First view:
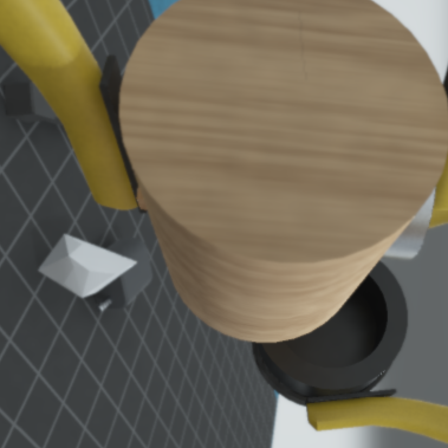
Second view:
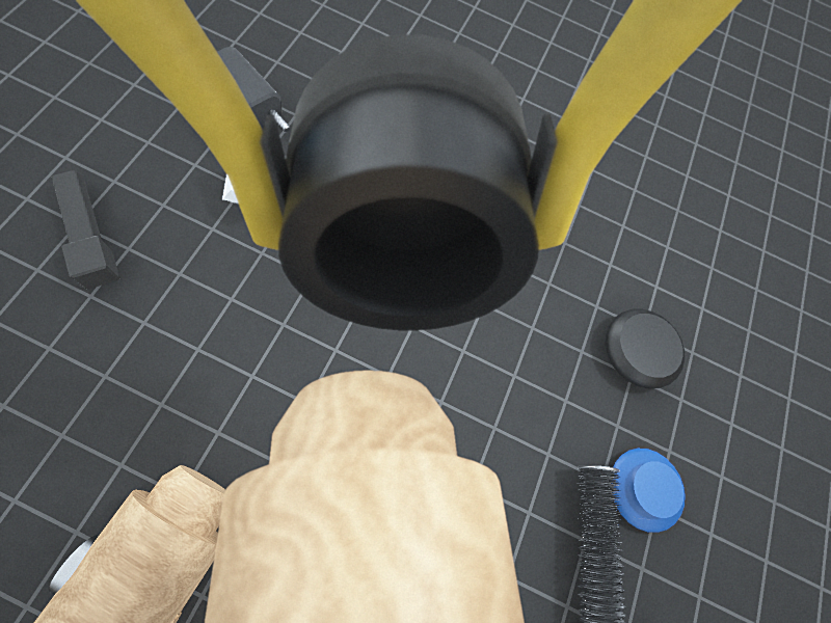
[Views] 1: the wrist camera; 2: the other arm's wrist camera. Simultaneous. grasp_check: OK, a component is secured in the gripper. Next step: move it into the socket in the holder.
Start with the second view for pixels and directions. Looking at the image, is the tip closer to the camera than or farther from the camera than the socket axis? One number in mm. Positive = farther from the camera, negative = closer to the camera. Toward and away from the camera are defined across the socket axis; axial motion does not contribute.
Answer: 19.3
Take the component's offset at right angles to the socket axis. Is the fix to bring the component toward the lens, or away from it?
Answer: Toward the lens, 19.3 mm.
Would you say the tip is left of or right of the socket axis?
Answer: left
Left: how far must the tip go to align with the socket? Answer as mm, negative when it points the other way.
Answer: -7.0
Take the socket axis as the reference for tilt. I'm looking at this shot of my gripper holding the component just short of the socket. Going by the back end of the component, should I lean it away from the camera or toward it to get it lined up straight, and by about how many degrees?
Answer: Away from the camera, 3°
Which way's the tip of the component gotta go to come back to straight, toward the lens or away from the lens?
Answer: Toward
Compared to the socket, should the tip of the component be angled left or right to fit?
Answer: Right.
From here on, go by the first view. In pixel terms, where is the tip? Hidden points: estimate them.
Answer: (260, 268)
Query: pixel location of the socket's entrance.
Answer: (331, 311)
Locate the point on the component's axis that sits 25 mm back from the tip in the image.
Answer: (267, 232)
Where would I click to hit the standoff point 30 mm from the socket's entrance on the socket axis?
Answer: (346, 273)
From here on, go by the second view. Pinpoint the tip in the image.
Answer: (364, 403)
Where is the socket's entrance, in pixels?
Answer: (408, 265)
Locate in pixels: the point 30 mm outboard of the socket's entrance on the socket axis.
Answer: (408, 442)
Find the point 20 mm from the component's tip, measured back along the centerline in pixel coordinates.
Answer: (365, 520)
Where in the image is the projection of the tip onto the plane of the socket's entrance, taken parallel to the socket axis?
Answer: (368, 324)
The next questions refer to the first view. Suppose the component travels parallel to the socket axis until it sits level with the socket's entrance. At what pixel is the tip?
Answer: (261, 290)
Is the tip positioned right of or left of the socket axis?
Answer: left
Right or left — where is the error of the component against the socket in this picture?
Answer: Left
